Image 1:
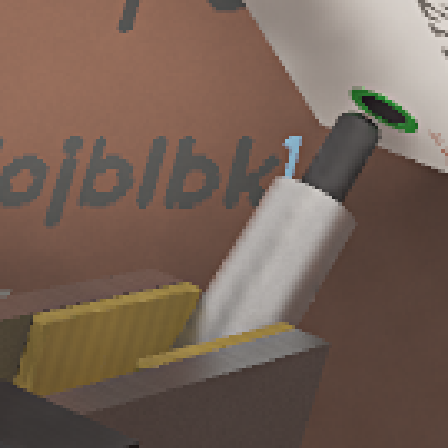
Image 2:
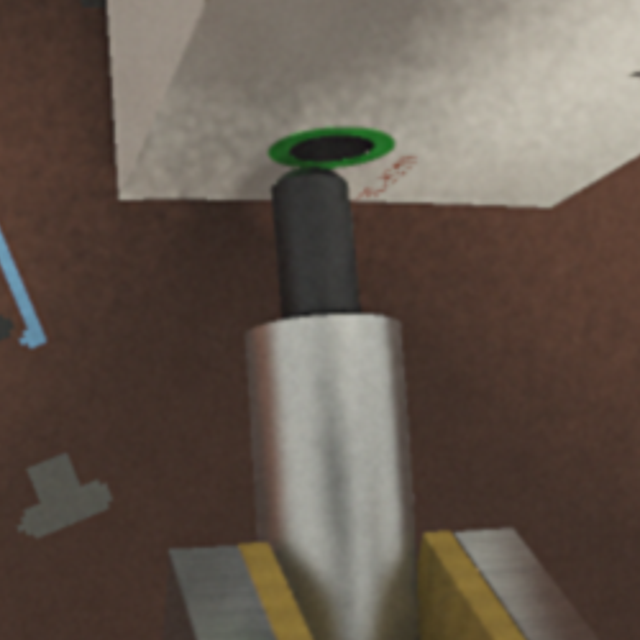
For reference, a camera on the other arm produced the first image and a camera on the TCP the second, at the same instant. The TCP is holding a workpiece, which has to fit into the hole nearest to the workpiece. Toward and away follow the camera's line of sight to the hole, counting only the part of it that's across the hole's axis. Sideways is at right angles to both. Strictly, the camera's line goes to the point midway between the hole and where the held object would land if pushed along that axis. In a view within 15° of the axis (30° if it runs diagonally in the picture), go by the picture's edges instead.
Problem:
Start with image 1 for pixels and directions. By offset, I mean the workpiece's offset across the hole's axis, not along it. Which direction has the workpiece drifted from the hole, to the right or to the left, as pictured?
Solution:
It has drifted to the left.
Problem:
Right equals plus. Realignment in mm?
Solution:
1.4 mm
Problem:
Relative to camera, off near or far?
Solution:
Far
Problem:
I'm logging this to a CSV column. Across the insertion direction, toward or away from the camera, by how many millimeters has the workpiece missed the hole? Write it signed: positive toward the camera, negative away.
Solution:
-1.2
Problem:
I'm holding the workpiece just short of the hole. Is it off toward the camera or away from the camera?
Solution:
It's off away from the camera.
